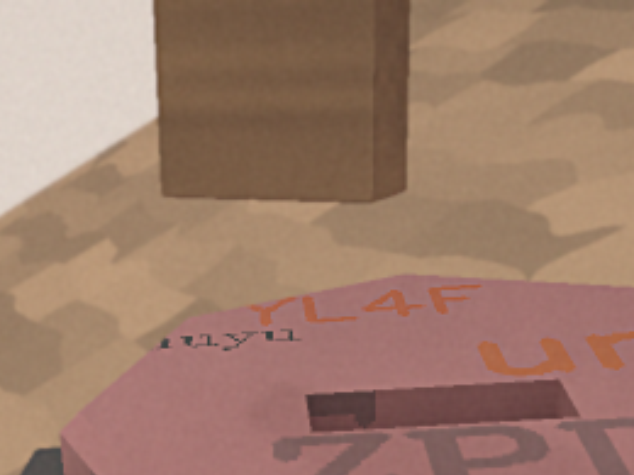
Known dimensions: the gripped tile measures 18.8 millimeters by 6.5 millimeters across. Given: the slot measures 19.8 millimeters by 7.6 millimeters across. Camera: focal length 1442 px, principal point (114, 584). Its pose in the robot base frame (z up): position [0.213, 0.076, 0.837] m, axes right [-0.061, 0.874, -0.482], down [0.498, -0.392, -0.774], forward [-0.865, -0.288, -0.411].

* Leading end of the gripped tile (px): (281, 195)
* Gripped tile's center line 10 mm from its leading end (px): (279, 63)
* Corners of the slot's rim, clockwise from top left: (305, 394), (559, 379), (581, 417), (311, 433)
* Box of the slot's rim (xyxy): [305, 379, 581, 433]
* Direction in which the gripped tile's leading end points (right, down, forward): [0.06, 0.92, 0.38]
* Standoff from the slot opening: 14 mm
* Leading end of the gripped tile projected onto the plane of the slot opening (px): (286, 356)
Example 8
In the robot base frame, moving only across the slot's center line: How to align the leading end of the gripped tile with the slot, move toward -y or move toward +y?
+y
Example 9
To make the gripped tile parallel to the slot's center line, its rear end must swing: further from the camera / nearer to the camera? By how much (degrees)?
Nearer, 7.4°
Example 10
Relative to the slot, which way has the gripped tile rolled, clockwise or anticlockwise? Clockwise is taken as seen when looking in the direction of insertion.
Clockwise
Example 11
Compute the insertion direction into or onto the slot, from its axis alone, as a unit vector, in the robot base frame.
[0.00, -0.40, -0.91]
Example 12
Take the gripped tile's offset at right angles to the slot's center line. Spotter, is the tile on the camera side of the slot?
No
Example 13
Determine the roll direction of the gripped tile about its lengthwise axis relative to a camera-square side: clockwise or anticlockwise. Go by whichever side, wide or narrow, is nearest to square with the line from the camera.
Clockwise
